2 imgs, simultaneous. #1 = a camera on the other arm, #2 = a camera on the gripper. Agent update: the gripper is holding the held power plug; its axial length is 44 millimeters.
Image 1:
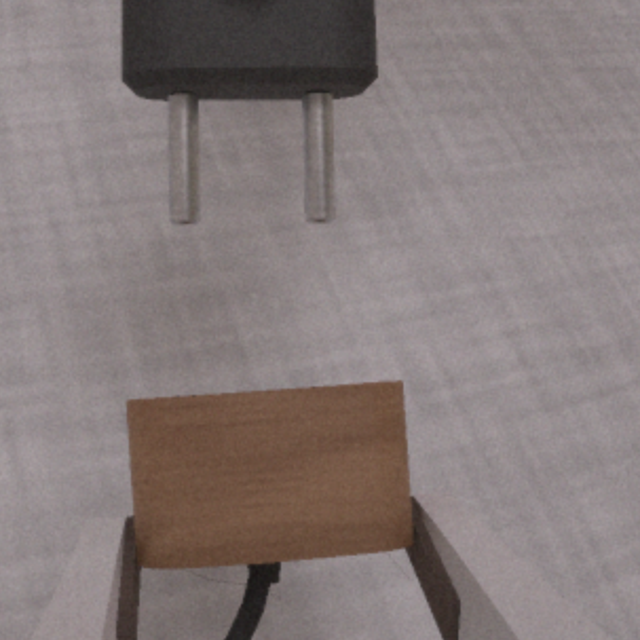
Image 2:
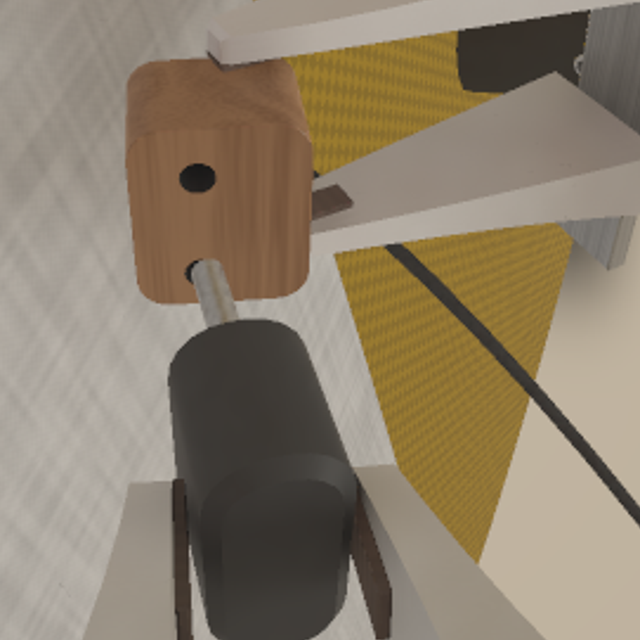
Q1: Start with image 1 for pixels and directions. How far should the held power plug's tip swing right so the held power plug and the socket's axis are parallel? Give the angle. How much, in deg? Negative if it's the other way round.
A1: +3.1

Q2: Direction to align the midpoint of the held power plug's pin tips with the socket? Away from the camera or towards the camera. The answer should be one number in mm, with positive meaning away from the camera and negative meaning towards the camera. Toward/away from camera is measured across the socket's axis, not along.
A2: +0.1

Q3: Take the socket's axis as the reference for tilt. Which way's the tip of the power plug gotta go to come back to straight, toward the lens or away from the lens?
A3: Toward

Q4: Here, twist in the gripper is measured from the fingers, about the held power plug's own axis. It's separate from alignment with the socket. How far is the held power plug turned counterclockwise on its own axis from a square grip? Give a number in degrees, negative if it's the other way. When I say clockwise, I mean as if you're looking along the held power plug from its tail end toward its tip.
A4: +0.2

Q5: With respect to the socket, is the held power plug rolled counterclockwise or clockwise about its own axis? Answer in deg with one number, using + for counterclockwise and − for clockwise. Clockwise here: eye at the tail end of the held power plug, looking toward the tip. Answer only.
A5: 0.0

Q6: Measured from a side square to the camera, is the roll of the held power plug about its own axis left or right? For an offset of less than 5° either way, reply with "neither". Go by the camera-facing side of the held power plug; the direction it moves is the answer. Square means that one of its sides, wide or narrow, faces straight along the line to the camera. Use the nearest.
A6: neither

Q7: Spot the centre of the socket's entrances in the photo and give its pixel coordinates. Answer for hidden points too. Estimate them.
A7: (252, 391)

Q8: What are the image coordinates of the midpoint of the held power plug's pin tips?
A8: (252, 223)

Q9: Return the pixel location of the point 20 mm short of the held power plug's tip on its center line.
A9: (250, 82)

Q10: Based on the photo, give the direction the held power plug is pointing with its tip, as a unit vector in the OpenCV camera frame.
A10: [0.02, 1.00, -0.01]

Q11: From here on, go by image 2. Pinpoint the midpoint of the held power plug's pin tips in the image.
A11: (209, 322)

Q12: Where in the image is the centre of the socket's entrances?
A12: (199, 227)

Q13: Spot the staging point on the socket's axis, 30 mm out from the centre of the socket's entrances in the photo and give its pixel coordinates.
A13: (211, 366)

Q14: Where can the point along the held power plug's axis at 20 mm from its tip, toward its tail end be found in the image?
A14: (238, 425)

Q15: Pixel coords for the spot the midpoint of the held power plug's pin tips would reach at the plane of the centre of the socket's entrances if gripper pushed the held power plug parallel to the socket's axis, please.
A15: (200, 218)

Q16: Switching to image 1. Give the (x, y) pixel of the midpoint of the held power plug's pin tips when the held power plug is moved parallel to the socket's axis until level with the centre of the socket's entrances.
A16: (264, 390)
